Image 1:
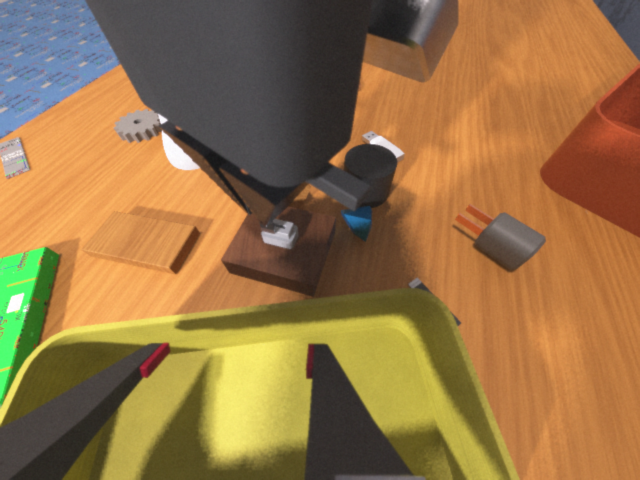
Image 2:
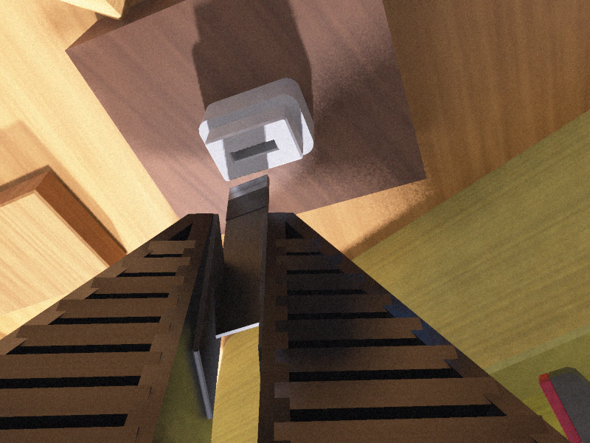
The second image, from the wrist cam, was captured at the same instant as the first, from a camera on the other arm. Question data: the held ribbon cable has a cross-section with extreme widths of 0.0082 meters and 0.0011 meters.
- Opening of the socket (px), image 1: [278, 225]
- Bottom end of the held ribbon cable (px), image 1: [268, 231]
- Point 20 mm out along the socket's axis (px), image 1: [272, 203]
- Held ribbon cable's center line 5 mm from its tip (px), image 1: [267, 227]
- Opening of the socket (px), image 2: [253, 151]
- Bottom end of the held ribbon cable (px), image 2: [249, 183]
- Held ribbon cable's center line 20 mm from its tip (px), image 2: [244, 253]
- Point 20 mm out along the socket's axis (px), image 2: [240, 218]
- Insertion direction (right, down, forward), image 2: [0.03, -0.64, 0.76]
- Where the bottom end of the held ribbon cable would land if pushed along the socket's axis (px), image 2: [249, 182]
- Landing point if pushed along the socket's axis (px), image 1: [268, 232]
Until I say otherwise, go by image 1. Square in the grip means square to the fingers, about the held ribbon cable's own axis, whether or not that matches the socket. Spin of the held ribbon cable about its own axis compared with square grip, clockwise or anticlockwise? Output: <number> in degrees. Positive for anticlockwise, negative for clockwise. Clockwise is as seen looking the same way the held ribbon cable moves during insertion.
24
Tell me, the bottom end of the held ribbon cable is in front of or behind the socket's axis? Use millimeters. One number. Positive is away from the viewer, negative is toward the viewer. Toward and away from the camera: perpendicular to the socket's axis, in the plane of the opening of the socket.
-3
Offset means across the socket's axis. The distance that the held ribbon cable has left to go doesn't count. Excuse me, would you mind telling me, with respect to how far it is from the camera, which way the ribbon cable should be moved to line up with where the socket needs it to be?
Farther from the camera
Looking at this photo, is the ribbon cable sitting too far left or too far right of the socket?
It's sitting too far left.
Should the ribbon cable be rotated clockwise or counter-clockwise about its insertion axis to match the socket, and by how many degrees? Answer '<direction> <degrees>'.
clockwise 2
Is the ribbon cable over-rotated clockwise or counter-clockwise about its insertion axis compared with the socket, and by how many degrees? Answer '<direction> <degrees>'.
counter-clockwise 2
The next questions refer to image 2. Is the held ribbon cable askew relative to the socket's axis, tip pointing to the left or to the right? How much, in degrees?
4° left
